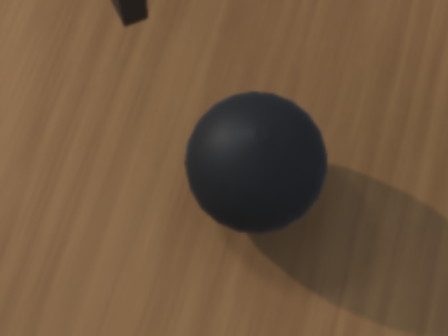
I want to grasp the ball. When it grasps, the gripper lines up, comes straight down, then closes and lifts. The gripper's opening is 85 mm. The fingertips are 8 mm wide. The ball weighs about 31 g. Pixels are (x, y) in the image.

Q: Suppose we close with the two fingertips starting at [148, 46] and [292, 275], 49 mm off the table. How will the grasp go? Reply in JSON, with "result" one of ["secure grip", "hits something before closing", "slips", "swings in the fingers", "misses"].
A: {"result": "misses"}
